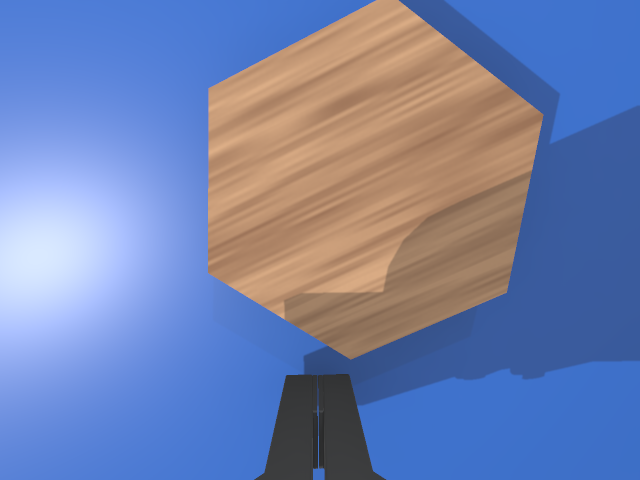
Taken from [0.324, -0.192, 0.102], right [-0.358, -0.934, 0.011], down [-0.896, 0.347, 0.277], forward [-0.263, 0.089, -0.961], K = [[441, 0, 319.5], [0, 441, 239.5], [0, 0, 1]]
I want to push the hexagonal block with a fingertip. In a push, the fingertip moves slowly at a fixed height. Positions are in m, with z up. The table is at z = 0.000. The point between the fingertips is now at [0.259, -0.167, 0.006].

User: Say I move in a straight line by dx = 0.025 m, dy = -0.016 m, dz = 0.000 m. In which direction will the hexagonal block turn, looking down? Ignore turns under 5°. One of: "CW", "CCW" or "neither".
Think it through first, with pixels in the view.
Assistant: The push goes from [317, 401] to [341, 296].
In the view, it goes mostly up.
The center of mass is at [364, 192].
The push's line passes through the center of mass.
Pushing up, through the center of mass, slides it with almost no turn.
Answer: neither
